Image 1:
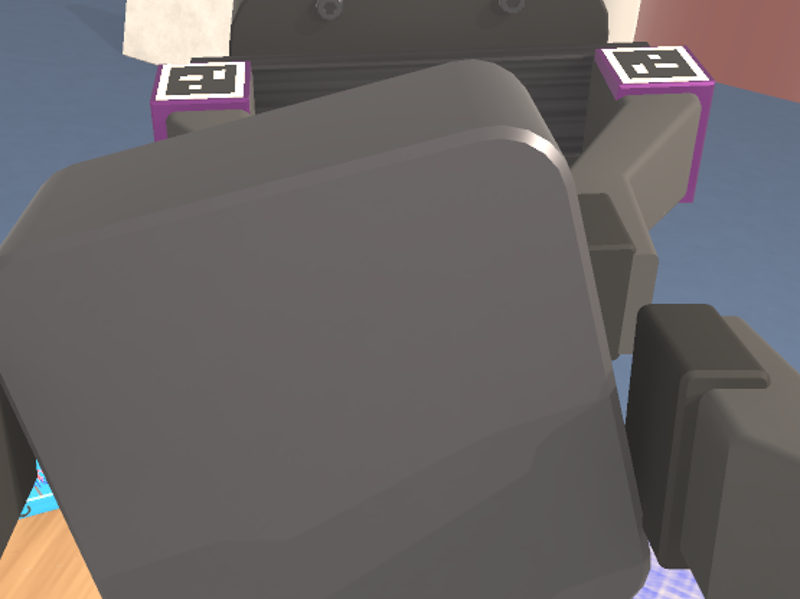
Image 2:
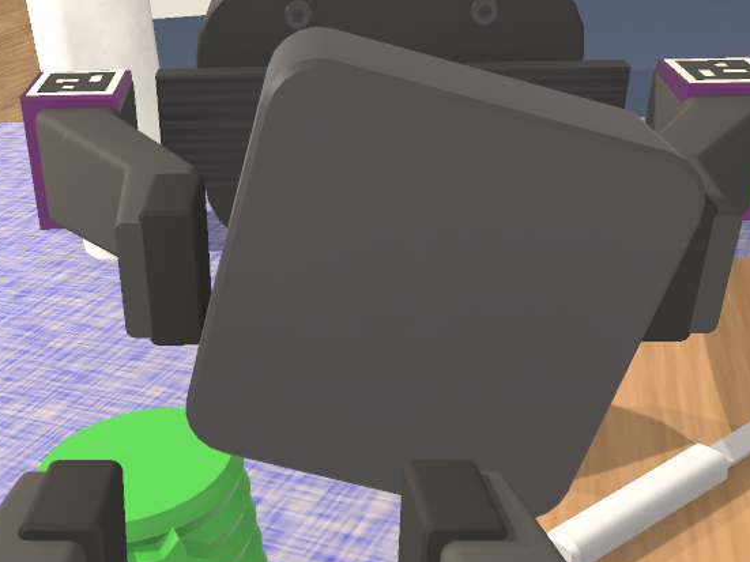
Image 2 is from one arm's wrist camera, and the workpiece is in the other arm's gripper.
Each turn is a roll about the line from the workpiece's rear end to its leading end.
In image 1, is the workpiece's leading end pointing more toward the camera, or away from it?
away
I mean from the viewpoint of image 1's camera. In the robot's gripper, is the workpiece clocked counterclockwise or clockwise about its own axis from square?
counterclockwise
